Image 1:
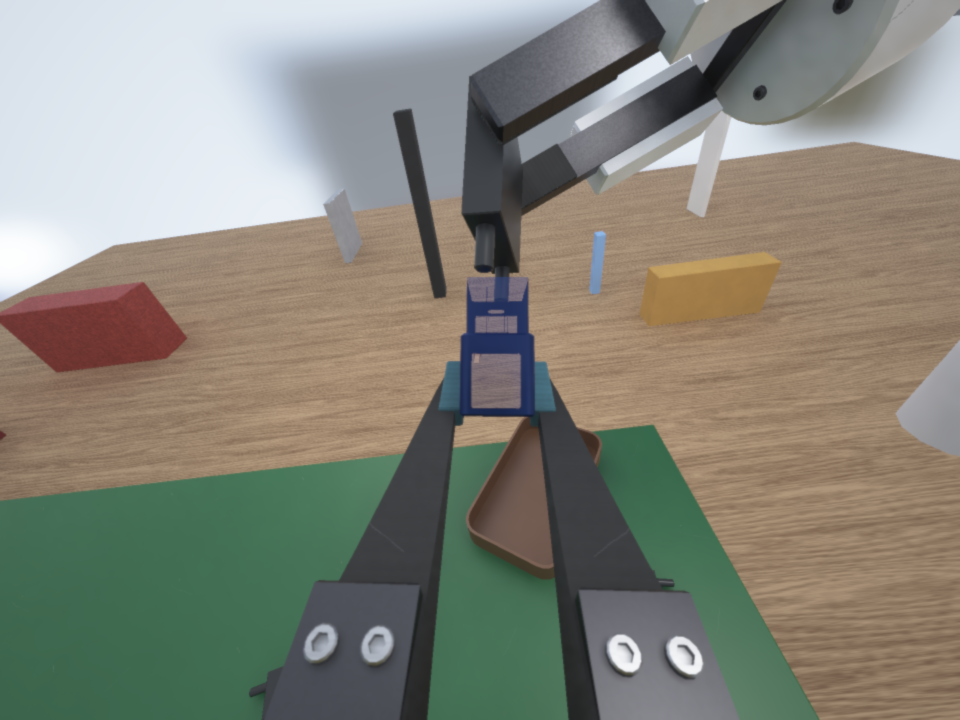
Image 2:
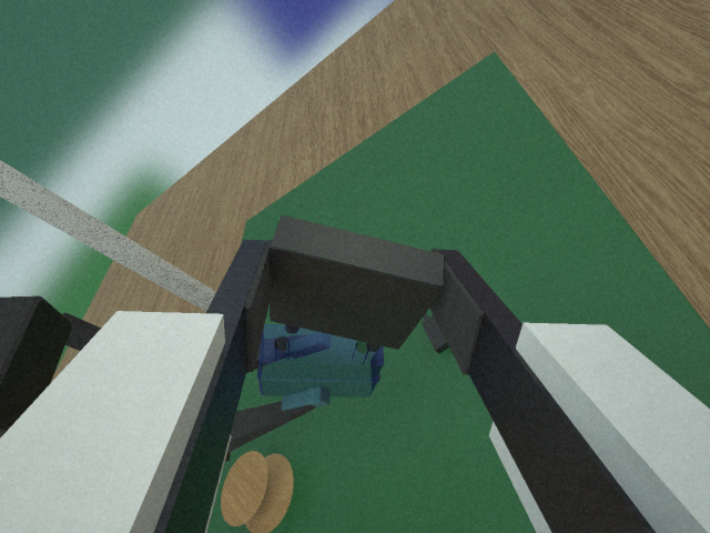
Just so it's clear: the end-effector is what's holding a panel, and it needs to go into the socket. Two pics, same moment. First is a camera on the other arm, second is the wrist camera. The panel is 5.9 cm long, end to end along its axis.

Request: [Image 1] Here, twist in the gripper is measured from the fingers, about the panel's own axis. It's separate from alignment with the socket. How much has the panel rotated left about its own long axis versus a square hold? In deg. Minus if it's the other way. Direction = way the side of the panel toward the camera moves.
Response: 11

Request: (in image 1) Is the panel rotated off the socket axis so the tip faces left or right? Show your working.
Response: Tip at [493, 288]
50 mm back along its center line: [499, 153]
If it were straight, that would be at [494, 149]
The difference has a component of 5.5 px right
At about 2.81 px/mm, that's 5.5 / 2.81 = 2.0 mm
Its tail end leans asin(2.0 / 50) = 2° that way, so its tip points left
Answer: Left

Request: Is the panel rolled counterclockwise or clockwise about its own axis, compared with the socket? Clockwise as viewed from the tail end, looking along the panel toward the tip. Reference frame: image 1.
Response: Clockwise

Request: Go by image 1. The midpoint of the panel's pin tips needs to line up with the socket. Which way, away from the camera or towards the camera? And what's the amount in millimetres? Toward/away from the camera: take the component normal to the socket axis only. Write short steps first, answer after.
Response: Image 1: tip at [493, 288], socket at [496, 300]
Image 2: tip at [332, 336], socket at [323, 344]
Let g be the gap along the axis, d the offset away from image 1's camera, and s the offset to the right in image 1
s ≈ -1.1 mm
In image 1 it looks 4.3 mm out along the axis: 0.97 g - 0.25 d = 4.3
In image 2 it looks 3.1 mm across the axis (right is positive): 0.99 d + 0.15 s = 3.1
Solving: g = 5.3 mm, d = 3.3 mm
Answer: 3.3 mm towards

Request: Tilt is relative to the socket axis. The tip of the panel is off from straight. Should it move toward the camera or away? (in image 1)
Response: away

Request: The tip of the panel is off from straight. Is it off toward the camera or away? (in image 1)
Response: toward

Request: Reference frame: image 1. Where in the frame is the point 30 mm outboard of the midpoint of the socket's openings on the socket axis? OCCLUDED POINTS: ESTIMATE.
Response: [497, 213]

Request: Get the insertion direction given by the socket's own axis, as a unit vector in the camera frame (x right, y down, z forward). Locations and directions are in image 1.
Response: [-0.01, 1.00, -0.09]

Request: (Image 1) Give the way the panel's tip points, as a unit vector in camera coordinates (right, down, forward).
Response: [-0.05, 0.99, -0.12]

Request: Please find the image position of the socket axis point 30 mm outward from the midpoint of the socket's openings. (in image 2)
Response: [330, 307]

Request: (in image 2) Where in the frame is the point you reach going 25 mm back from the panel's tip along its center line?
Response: [342, 307]

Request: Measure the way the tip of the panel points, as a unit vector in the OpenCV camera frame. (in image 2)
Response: [-0.18, 0.54, 0.82]

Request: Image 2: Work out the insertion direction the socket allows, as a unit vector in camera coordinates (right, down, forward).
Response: [-0.15, 0.57, 0.81]

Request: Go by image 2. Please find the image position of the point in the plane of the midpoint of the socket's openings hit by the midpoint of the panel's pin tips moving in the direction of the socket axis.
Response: [331, 342]

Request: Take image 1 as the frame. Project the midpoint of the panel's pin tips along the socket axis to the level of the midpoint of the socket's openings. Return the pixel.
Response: [493, 303]
